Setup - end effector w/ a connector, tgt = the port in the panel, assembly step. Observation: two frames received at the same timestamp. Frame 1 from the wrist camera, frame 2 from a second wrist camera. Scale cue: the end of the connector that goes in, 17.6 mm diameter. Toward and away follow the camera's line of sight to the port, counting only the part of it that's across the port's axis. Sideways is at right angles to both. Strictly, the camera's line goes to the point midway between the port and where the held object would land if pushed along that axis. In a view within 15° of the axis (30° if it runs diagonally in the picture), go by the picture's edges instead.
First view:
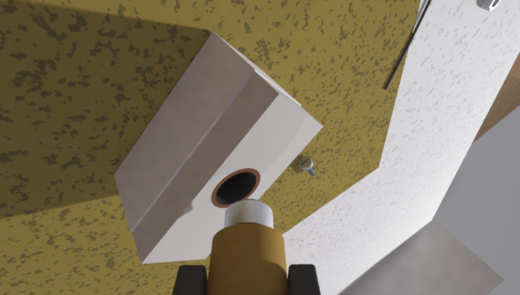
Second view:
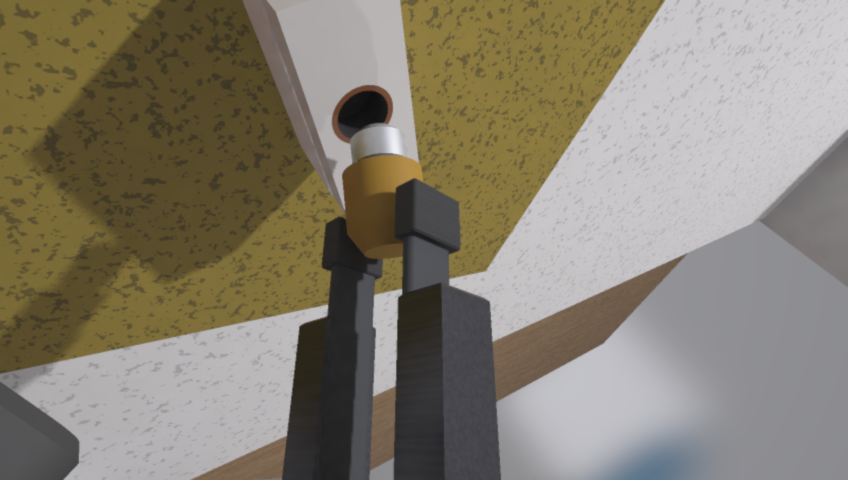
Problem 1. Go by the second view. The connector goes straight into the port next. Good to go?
Not yet. Tilt the connector's tail end 28° right and 12° toward the camera, pivoting on its leading end. Then guide it straight in.
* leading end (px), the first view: [249, 208]
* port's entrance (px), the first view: [236, 188]
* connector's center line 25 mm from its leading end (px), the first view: [247, 275]
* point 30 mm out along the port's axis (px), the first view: [277, 252]
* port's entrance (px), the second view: [363, 115]
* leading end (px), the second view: [377, 133]
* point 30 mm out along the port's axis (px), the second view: [407, 171]
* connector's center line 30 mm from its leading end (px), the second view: [388, 222]
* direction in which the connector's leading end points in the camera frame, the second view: [-0.14, -0.95, 0.27]
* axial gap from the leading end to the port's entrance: 10.3 mm
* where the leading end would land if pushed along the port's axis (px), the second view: [363, 115]
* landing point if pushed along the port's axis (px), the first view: [236, 188]
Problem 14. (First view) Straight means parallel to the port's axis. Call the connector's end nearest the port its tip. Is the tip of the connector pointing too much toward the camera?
No
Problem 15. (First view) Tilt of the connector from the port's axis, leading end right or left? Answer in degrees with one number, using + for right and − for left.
28
